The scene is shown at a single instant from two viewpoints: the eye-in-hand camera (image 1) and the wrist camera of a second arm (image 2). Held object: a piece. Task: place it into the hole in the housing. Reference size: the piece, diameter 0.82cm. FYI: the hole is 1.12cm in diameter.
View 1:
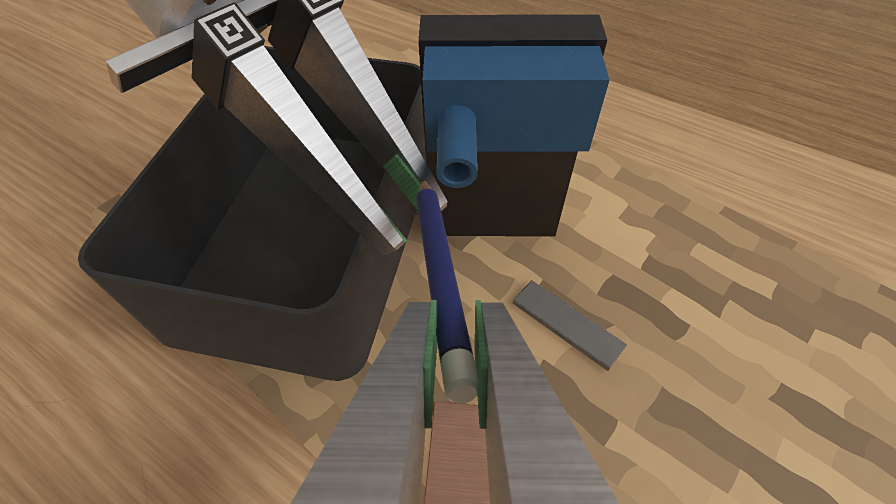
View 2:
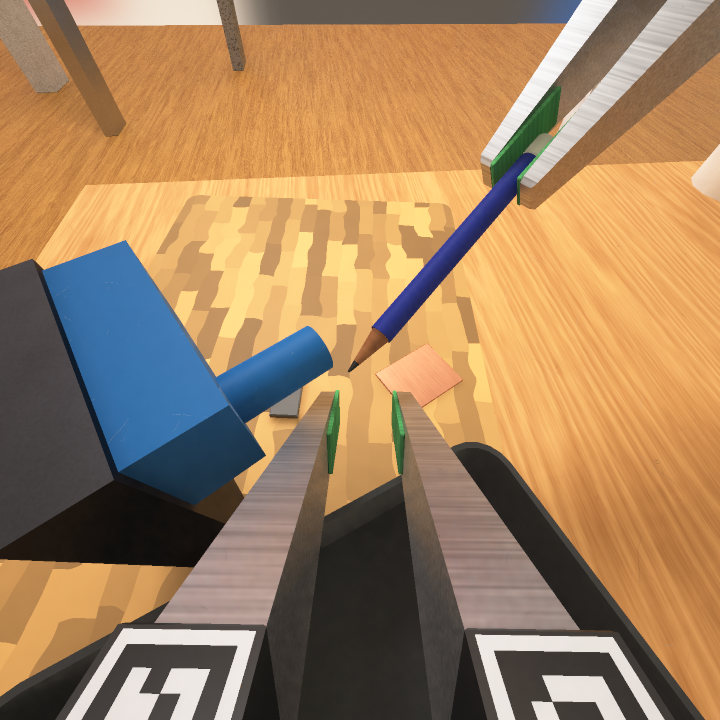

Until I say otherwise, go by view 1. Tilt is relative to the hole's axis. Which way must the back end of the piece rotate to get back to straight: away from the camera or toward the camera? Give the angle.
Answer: Away from the camera, 20°

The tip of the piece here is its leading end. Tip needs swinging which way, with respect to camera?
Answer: Toward the camera.

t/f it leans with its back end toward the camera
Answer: true

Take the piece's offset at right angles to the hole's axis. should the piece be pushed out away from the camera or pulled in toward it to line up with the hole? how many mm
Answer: pulled in toward the camera, 2 mm

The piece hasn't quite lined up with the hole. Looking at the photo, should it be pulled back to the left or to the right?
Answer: It should be pulled back to the right.

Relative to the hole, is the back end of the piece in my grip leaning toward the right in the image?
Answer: Yes
